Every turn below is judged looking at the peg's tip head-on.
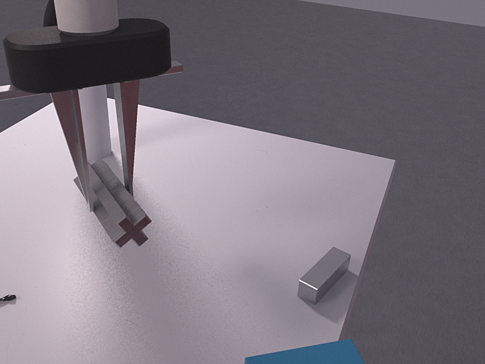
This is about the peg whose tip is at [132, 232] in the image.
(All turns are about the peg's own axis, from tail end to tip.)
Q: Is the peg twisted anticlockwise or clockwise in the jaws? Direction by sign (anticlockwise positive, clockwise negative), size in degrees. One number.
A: 31
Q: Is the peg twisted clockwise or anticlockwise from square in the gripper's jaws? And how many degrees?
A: Anticlockwise, 31°
